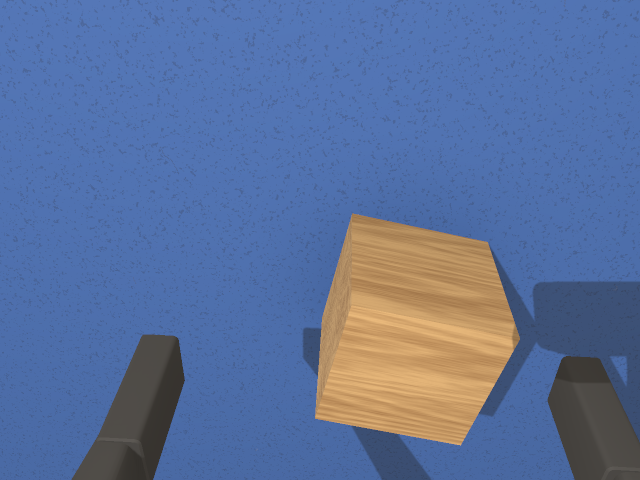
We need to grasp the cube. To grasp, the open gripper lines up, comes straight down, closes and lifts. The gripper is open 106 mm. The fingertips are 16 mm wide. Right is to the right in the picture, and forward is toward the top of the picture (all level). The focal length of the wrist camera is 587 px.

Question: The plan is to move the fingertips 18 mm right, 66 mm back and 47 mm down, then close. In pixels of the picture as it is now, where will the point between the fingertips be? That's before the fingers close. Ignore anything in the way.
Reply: [401, 399]

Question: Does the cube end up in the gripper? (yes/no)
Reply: no
